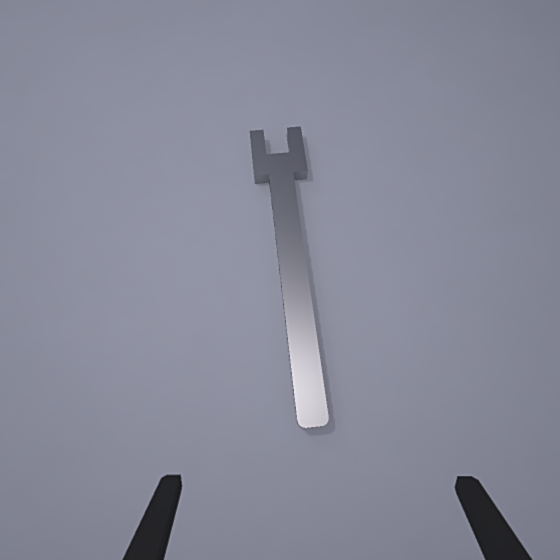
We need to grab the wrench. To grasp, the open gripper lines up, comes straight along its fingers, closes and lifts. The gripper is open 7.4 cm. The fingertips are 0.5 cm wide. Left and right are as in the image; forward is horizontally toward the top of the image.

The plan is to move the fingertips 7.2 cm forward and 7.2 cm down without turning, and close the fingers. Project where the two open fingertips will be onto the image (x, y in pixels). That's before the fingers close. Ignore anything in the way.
(227, 307) and (374, 308)

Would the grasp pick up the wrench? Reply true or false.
false

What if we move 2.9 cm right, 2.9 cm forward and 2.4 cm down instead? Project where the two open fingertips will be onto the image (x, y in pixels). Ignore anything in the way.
(285, 381) and (495, 382)

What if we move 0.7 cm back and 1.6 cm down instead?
(191, 500) and (437, 501)

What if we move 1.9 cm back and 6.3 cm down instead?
(213, 518) and (399, 519)

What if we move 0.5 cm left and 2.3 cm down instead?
(181, 473) and (410, 474)
